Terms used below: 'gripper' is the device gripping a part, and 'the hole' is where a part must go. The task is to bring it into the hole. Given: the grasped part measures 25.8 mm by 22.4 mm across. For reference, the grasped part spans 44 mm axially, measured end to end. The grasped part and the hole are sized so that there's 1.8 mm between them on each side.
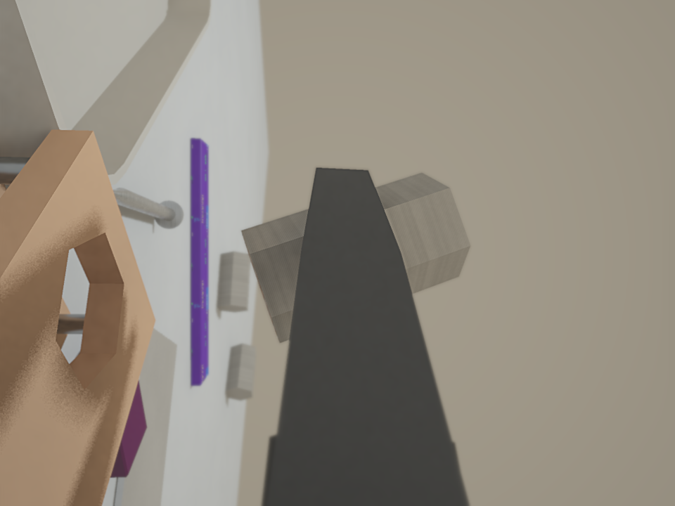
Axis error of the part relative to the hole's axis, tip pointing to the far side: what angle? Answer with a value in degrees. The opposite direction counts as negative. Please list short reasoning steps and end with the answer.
If it were straight, the part would be seen about 85° from end-on
It's seen about 91° from end-on
Its tail end leans 91 - 85 = 6° to the far side, so its tip points to the near side
=> -6
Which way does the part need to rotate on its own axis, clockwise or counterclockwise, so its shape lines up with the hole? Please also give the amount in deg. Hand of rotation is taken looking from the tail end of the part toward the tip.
Clockwise, 12°
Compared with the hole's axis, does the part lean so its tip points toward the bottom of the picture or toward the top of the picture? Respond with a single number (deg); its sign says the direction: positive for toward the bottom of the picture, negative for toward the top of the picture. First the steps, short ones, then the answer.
Tip at (260, 286)
30 mm back along its center line: (386, 242)
If it were straight, that would be at (397, 287)
The difference has a component of 45.4 px toward the top of the picture
At about 4.47 px/mm, that's 45.4 / 4.47 = 10.2 mm
Its tail end leans asin(10.2 / 30) = 20° that way, so its tip points toward the bottom of the picture
=> 20
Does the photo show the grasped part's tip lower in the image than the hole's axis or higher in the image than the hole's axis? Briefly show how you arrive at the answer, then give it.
Tip at (260, 286), hole at (95, 307)
Gap along the axis ≈ 29.9 mm
Pushed straight in, it lands at (117, 286)
Its miss has a component of 21.7 px toward the top of the picture
Scale that way ≈ 5.02 px/mm
Offset = 21.7 / 5.02 = 4.3 mm
=> Higher
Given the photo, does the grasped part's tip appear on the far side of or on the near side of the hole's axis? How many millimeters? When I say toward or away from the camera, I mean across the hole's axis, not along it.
Far side, 10.5 mm
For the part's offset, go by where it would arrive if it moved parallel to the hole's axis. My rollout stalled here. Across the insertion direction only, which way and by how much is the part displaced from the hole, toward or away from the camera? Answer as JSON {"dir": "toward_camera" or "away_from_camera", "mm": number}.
{"dir": "away_from_camera", "mm": 10.5}
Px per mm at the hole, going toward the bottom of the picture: 5.3
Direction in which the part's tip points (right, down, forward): [-0.93, 0.32, -0.19]
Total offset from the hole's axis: 11.3 mm
